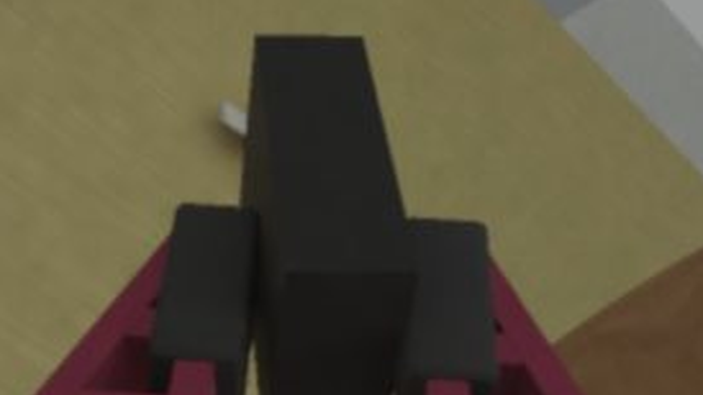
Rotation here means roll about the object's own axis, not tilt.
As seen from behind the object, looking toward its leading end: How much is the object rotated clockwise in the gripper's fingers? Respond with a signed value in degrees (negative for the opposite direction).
4
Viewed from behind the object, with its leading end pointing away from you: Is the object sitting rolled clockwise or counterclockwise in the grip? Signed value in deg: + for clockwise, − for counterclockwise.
4
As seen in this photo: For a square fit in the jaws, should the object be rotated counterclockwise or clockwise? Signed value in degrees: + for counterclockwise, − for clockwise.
4
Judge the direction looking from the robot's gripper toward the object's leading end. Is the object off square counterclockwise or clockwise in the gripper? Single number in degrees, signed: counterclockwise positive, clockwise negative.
-4
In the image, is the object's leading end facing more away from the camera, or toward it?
Away
